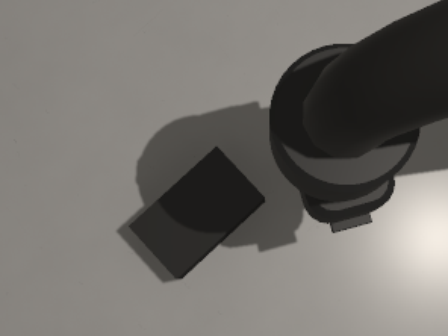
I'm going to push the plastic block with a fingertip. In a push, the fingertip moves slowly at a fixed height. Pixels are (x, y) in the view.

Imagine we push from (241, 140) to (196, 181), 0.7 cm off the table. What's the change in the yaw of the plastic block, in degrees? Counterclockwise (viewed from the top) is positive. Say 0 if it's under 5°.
15
